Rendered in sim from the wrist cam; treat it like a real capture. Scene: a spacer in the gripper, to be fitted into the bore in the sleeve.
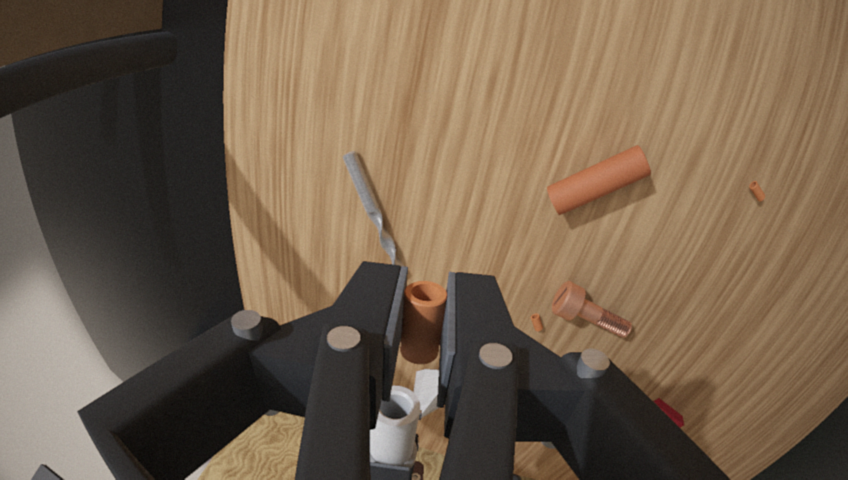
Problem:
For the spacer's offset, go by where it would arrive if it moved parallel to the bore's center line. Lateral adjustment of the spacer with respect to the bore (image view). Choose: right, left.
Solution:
Left
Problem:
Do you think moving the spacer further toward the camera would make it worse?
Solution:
Yes
